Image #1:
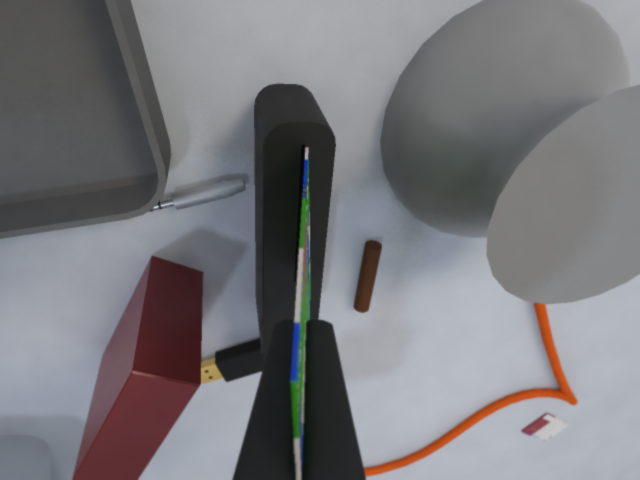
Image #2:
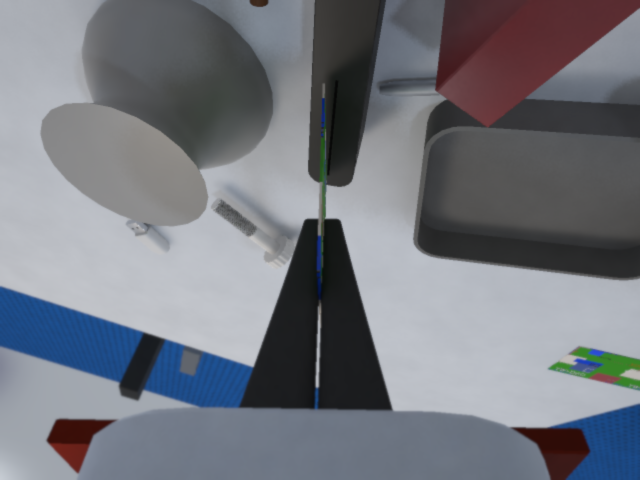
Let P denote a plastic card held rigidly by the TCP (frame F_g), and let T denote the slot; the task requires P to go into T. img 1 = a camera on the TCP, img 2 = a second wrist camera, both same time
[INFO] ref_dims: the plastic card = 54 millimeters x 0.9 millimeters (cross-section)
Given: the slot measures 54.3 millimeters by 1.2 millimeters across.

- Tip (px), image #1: (308, 222)
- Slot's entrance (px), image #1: (299, 219)
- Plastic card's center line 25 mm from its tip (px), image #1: (306, 269)
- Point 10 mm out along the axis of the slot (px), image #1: (303, 236)
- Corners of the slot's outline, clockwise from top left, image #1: (301, 147), (305, 147), (297, 278), (294, 279)
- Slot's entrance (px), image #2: (331, 132)
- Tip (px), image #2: (324, 135)
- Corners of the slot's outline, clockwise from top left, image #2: (335, 82), (338, 82), (329, 174), (326, 173)
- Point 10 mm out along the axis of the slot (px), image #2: (327, 148)
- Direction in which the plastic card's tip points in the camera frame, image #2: [0.02, -0.82, 0.58]
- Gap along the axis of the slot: 2.4 mm
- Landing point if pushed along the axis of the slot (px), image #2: (325, 132)
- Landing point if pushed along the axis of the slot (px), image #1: (307, 218)
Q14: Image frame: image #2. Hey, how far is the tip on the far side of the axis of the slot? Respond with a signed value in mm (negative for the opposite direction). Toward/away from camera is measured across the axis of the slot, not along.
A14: 0.6
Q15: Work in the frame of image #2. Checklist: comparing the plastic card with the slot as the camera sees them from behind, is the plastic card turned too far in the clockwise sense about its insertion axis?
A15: No
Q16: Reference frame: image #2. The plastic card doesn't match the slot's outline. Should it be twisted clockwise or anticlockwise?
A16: clockwise
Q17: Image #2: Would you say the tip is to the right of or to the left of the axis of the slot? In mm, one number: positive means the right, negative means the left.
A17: -2.7
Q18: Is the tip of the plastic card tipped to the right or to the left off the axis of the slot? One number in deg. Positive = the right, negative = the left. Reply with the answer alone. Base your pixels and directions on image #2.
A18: -11
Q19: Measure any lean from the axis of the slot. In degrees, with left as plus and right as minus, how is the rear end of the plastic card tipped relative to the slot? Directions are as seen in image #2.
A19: -11°
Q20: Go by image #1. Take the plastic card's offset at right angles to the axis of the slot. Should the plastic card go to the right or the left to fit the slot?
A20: It should go to the left.
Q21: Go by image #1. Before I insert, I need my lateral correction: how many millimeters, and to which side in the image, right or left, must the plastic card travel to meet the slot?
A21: 2.7 mm, left
